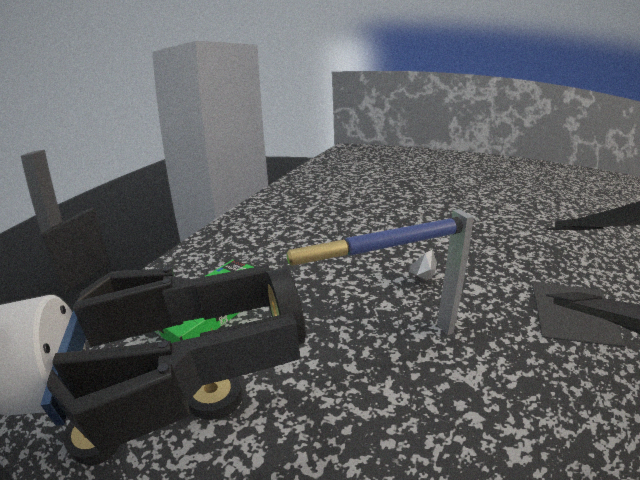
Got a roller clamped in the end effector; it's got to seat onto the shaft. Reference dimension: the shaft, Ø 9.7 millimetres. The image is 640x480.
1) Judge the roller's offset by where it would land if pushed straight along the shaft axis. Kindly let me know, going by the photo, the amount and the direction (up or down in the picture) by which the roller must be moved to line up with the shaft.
Up, 26.6 mm

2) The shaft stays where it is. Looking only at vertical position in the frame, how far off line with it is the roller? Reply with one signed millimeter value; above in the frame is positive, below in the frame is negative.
-26.6 mm

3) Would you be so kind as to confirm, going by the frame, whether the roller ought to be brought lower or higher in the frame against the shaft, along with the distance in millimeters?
Higher, 26.6 mm

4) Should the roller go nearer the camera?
No

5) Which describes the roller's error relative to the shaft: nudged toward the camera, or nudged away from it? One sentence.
It's nudged toward the camera.
